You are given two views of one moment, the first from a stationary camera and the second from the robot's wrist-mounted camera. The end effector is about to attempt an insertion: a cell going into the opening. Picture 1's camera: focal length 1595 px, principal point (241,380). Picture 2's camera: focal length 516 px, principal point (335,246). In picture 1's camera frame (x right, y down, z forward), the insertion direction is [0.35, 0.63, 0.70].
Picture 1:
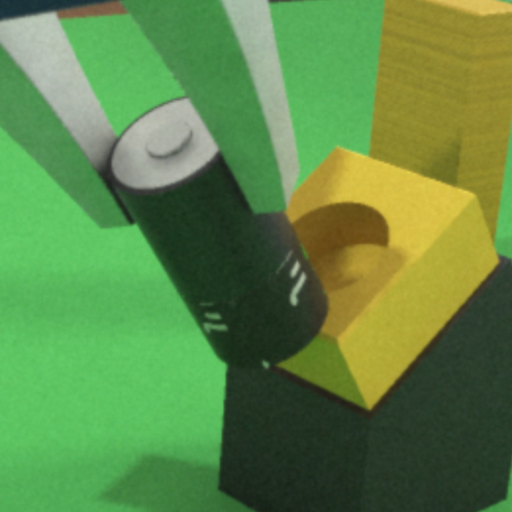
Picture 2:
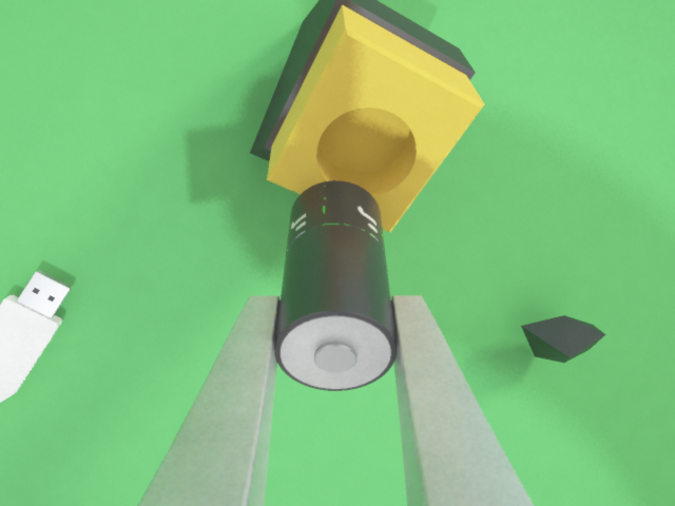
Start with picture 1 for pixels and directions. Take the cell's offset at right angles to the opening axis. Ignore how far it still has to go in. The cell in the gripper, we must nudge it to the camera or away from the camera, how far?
Away from the camera, 12.7 mm.
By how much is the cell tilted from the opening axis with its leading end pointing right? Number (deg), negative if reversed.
1
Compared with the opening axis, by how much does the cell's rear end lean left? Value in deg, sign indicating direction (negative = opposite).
1
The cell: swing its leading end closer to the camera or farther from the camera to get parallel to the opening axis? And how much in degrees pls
farther, 1°
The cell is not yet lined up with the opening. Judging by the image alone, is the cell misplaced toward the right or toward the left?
Toward the left
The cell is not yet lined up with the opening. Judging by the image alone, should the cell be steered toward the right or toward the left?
Toward the right
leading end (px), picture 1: (269,321)
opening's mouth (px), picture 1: (328,247)
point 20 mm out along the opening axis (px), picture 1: (297,179)
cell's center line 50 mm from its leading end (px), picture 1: (170,142)
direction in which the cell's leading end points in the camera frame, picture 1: [0.37, 0.62, 0.69]
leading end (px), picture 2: (335,218)
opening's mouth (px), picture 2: (366,155)
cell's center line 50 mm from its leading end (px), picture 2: (335,355)
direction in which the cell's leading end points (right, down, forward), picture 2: [0.00, -0.62, 0.78]
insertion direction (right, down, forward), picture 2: [-0.03, -0.62, 0.78]
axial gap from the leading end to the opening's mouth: 0.5 mm
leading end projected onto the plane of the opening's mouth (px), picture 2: (335,217)
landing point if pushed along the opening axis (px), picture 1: (270,322)
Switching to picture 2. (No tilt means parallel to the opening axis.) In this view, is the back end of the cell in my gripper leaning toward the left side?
Yes
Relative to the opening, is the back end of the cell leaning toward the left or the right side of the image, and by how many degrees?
Toward the left side, 2 degrees
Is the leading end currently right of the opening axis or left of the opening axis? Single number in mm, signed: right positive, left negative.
-10.1
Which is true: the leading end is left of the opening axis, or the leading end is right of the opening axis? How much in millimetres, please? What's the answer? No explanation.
left, 10.1 mm
